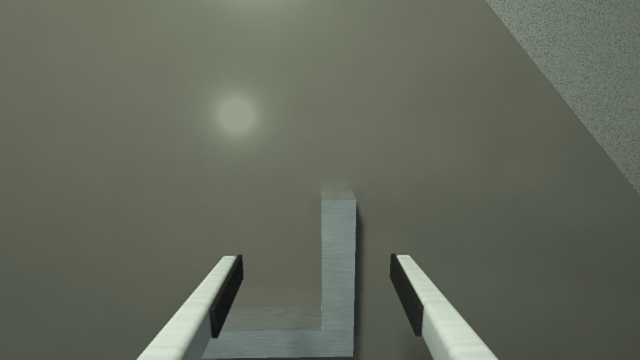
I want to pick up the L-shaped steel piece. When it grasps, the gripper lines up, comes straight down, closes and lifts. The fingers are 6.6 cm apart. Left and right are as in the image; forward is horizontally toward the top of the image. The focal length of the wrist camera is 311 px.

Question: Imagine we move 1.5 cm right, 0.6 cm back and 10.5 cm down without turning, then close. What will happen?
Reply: It swings in the fingers, since they grip too far from its center of mass.

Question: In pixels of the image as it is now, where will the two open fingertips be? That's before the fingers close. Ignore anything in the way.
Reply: (293, 206) and (377, 206)

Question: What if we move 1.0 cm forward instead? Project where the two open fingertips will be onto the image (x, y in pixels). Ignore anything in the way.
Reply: (241, 244) and (391, 243)

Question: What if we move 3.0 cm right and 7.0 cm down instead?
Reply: (312, 214) and (410, 213)

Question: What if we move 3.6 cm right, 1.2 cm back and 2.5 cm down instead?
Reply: (323, 263) and (445, 263)

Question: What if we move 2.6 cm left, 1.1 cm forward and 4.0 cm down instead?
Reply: (213, 214) and (329, 213)

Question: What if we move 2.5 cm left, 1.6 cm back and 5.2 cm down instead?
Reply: (223, 248) and (329, 247)

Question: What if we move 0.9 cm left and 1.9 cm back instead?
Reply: (225, 303) and (368, 301)

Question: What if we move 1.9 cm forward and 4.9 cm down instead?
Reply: (260, 195) and (372, 195)

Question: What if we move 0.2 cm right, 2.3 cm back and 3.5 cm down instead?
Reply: (262, 272) and (377, 271)
